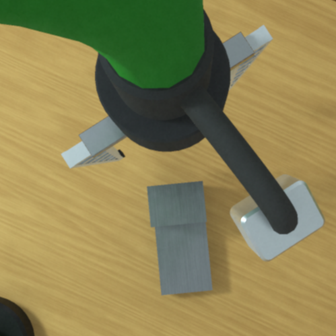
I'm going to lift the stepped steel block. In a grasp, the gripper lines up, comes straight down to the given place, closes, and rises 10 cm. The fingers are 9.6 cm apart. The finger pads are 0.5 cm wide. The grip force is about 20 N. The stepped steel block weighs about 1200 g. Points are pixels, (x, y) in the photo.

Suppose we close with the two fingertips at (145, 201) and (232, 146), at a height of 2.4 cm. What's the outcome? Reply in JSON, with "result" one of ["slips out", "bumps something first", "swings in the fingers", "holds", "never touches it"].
{"result": "slips out"}
